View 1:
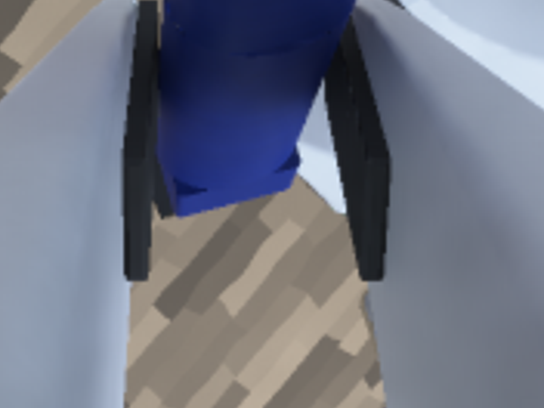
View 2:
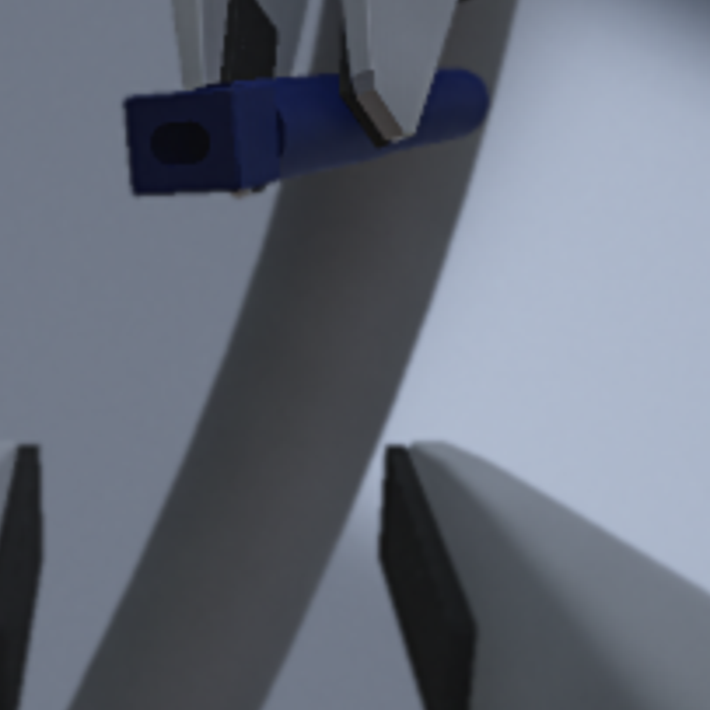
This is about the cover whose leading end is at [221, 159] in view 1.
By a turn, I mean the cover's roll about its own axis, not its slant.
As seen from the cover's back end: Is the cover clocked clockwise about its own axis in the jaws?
no
